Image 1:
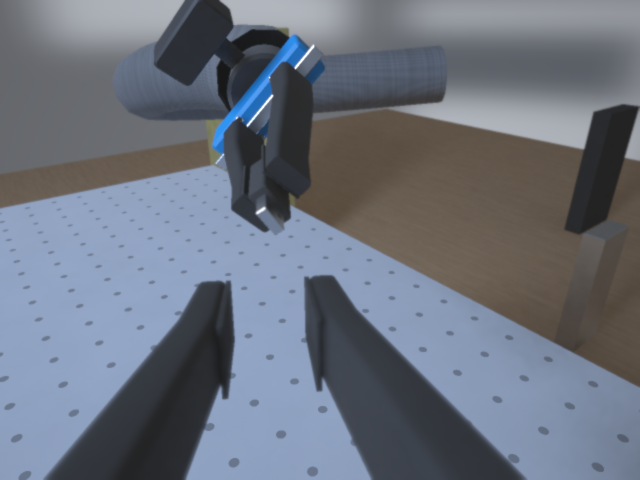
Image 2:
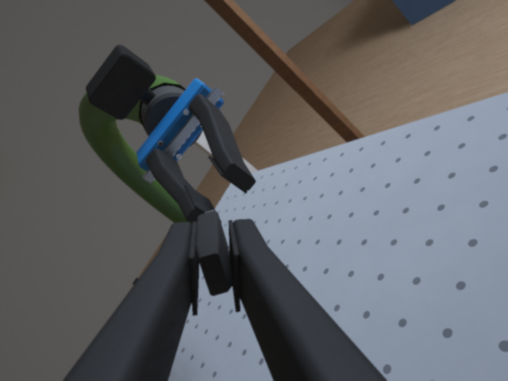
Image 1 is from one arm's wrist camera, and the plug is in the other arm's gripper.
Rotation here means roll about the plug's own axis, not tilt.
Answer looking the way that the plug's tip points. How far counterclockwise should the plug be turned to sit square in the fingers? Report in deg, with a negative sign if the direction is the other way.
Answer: -14
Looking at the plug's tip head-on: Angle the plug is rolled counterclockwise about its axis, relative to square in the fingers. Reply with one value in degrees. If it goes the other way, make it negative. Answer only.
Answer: -14
